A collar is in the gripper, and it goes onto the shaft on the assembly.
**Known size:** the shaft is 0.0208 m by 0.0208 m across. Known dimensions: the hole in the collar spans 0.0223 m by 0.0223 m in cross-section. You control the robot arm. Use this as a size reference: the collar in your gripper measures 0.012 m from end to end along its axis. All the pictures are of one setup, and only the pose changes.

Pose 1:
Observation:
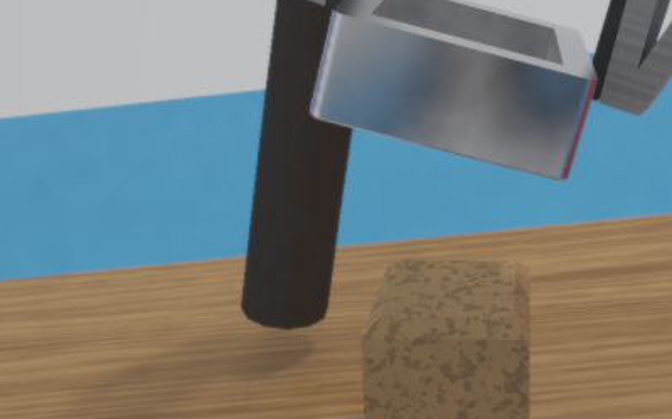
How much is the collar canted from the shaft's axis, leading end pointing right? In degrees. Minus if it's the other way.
-15.2
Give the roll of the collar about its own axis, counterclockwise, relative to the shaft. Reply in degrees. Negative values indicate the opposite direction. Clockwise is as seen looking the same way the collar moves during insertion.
1.4
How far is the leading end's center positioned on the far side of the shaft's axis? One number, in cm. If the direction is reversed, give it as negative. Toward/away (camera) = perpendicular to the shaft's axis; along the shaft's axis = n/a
-0.19
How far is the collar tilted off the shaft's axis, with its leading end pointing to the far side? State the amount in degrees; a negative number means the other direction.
1.8
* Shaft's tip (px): (452, 286)
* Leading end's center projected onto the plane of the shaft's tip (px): (450, 293)

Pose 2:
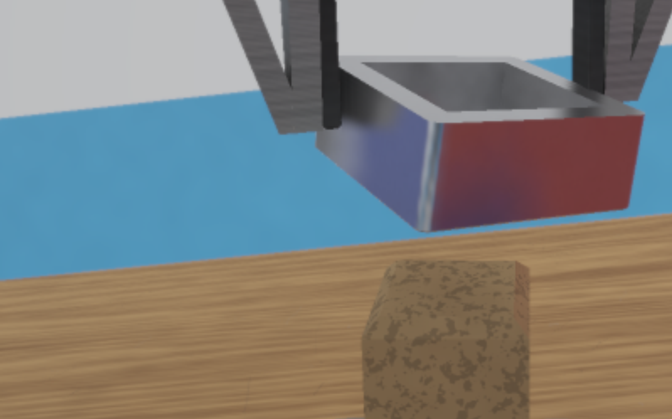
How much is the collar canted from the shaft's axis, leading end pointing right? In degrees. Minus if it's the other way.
-8.0
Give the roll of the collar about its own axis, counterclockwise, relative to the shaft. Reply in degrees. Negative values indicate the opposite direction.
34.7
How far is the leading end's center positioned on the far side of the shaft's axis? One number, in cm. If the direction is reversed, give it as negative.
-0.37
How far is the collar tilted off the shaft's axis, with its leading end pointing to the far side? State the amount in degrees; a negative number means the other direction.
-0.2
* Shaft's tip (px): (452, 286)
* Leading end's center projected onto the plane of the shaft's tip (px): (469, 298)

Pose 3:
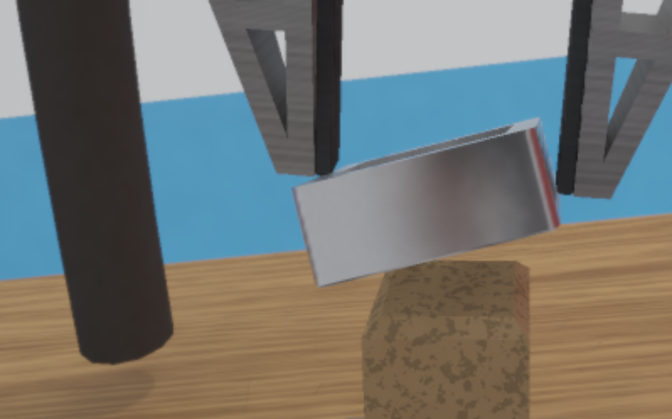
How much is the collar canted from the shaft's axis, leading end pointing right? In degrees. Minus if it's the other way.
13.0
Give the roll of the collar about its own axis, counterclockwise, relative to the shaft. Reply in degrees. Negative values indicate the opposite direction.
0.0
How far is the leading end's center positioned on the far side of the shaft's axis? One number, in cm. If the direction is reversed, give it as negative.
0.00
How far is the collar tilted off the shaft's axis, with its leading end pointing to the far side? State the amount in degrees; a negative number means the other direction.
-14.9
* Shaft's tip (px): (452, 286)
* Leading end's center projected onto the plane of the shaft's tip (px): (452, 286)

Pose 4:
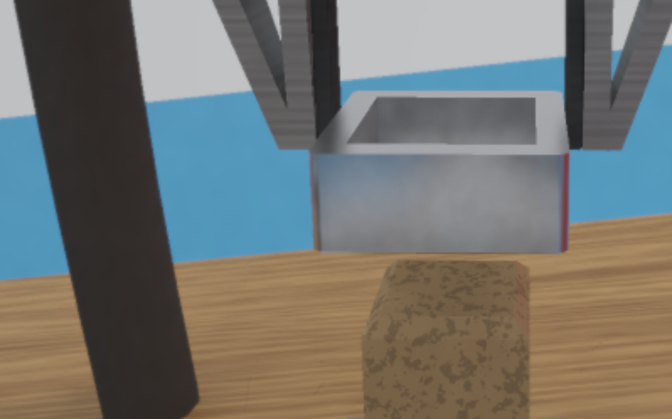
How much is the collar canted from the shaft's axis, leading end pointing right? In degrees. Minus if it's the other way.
0.0
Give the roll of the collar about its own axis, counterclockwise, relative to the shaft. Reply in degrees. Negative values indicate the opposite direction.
0.0
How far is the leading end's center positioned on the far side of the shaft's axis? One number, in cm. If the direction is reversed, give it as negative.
0.00
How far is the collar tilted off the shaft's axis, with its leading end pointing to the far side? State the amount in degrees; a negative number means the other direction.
0.0
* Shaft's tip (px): (452, 286)
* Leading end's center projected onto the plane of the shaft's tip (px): (452, 286)

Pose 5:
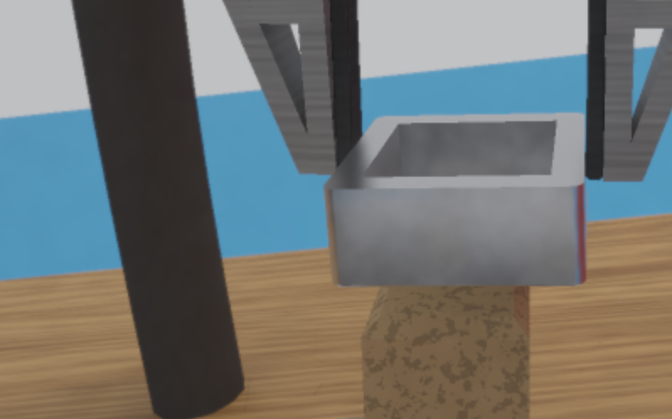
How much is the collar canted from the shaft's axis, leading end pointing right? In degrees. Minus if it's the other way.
2.3
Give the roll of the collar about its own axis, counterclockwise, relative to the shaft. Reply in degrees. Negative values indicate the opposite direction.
-3.4
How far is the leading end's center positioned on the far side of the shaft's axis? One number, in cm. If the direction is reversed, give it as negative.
-0.14
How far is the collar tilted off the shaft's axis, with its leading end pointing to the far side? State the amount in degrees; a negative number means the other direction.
0.4
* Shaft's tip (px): (452, 286)
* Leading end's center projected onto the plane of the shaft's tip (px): (472, 290)

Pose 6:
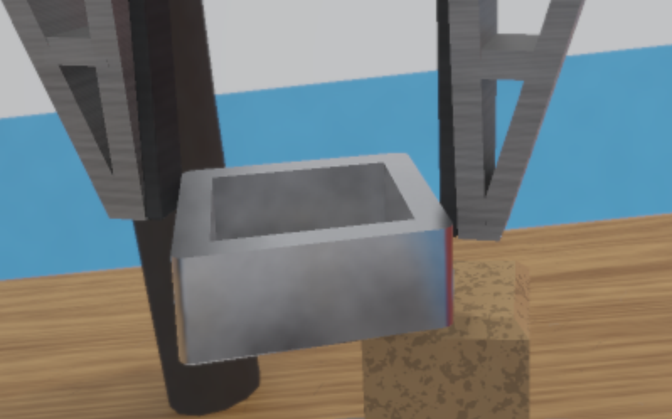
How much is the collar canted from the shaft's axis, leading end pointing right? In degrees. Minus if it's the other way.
-0.2
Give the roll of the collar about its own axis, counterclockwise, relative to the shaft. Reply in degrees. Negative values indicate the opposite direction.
18.0
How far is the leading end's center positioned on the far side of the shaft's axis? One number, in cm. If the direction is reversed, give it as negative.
-0.55
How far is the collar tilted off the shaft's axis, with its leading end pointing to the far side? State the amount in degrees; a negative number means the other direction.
-0.6
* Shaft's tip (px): (452, 286)
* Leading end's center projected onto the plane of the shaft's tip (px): (313, 316)
